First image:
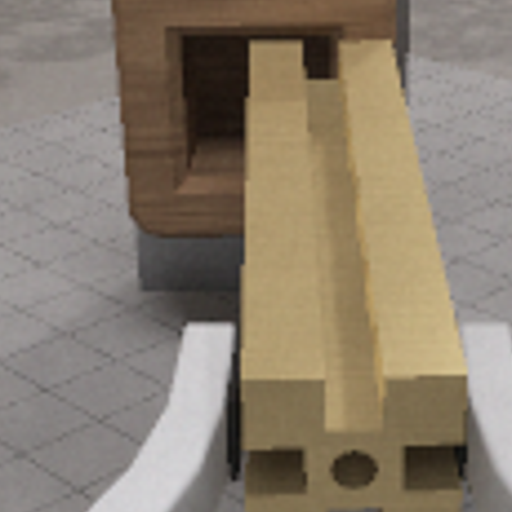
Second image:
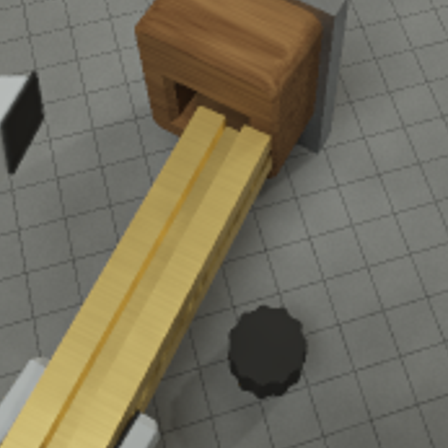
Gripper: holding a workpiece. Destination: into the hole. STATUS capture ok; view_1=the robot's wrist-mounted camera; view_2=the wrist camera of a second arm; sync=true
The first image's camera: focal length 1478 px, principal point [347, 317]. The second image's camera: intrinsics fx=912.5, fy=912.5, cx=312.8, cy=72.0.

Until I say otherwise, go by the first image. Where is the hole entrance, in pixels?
[257, 111]
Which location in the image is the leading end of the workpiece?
[320, 107]
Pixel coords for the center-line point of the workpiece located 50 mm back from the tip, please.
[335, 264]
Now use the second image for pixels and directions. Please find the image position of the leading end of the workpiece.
[236, 137]
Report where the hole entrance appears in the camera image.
[207, 120]
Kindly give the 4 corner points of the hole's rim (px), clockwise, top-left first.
[169, 81], [243, 117], [244, 156], [175, 122]
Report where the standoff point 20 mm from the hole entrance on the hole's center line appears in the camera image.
[167, 181]
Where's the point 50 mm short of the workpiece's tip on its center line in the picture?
[140, 312]
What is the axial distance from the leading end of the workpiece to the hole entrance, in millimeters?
1.2 mm
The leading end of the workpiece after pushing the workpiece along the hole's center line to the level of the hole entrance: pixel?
[238, 133]
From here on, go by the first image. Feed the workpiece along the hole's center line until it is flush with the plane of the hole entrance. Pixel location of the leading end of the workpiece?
[321, 104]
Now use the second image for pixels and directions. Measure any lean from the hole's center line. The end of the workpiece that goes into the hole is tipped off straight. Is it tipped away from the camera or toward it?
toward
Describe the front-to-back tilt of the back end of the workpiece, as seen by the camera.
Leaning away from the camera
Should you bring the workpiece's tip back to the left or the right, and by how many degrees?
The right, 4°
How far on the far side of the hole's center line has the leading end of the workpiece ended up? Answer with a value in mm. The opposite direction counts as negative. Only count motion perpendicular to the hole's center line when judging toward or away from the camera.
-3.5
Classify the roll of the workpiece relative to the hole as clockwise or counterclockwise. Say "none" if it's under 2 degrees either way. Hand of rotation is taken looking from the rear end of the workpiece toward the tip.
none
